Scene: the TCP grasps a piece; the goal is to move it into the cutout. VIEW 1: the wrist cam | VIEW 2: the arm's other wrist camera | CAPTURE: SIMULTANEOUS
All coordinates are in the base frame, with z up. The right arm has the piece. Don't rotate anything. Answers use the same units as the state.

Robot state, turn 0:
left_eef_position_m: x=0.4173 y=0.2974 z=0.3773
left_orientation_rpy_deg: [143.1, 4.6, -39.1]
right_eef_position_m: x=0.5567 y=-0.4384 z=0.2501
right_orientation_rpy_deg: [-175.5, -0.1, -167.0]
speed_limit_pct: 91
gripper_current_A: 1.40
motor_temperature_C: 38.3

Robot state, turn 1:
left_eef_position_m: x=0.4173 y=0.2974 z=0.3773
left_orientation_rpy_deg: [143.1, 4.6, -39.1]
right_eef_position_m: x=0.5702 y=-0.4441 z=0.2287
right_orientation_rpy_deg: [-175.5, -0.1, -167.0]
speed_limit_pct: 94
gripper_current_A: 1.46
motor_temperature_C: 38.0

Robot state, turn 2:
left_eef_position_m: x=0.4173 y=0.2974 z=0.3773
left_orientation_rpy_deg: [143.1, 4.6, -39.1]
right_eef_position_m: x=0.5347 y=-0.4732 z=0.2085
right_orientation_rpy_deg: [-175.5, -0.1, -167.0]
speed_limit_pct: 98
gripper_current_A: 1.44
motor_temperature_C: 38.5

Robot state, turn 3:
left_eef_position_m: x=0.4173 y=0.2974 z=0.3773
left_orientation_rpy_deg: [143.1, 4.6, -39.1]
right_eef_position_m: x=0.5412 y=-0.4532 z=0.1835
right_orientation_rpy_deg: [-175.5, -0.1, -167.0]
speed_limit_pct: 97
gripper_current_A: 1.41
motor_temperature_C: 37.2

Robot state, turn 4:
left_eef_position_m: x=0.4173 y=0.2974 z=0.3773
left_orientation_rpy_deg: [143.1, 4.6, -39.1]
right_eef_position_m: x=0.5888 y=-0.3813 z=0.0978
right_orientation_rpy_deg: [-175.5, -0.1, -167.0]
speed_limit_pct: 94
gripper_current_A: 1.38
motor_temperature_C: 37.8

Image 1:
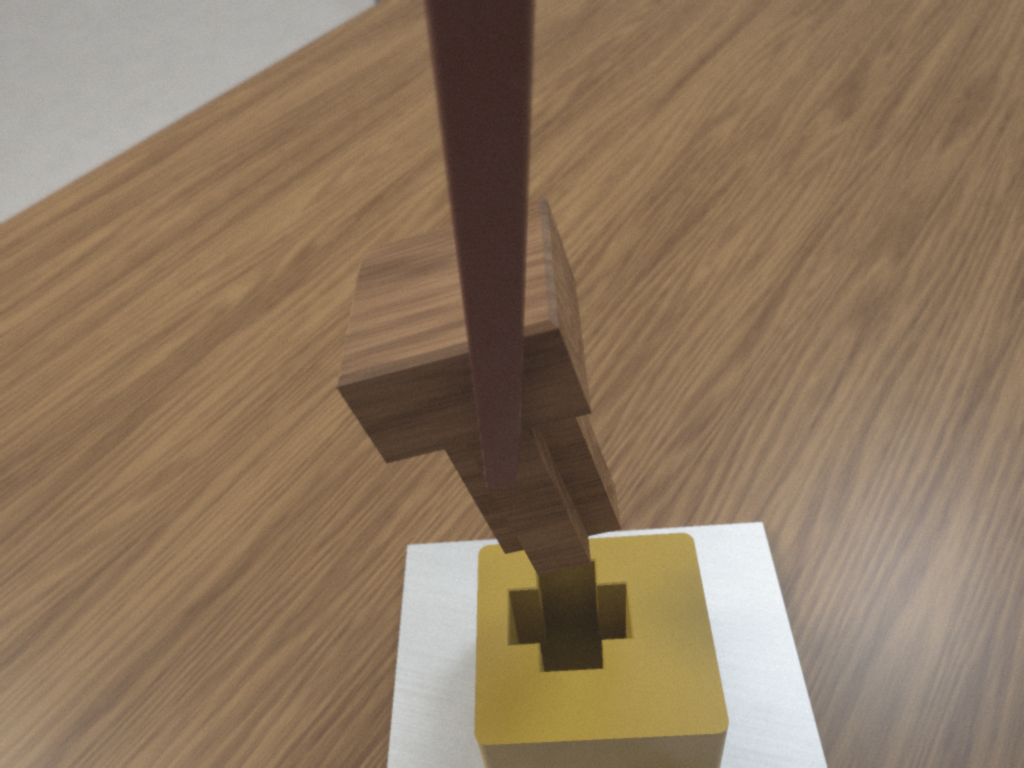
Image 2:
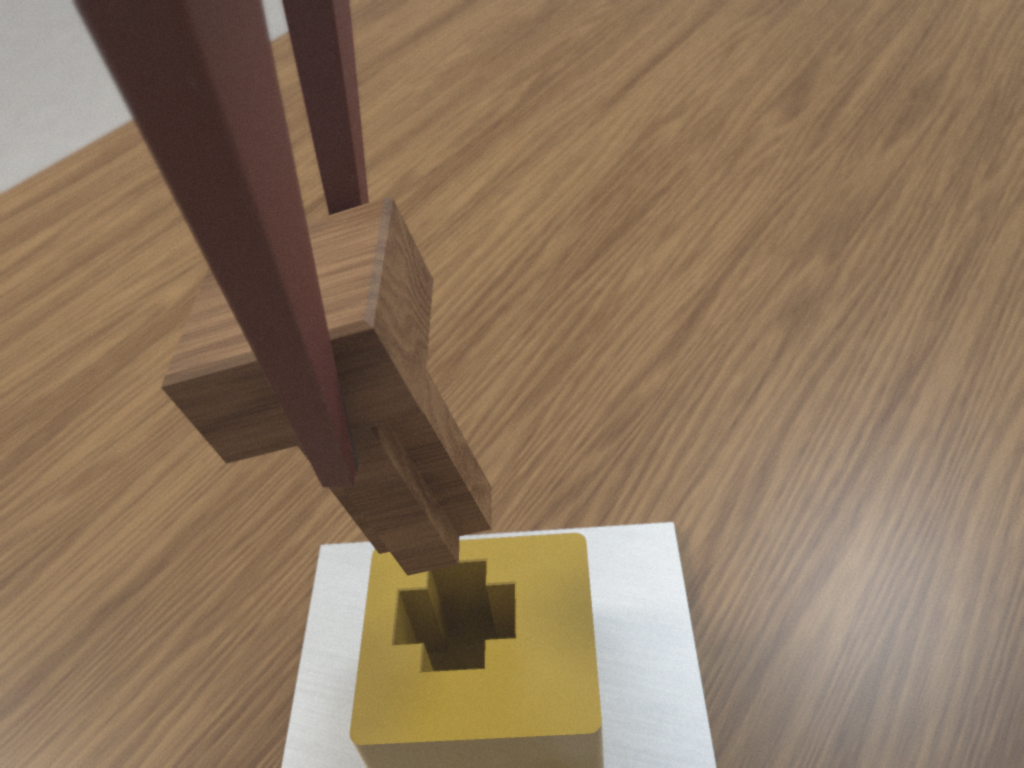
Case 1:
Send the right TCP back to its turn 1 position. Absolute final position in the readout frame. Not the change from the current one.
x=0.5702 y=-0.4441 z=0.2287

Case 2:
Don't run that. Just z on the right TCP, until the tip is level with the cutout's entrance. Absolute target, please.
x=0.5888 y=-0.3813 z=0.0706

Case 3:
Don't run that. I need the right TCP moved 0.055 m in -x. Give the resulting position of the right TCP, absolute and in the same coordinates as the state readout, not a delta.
x=0.5338 y=-0.3813 z=0.0978
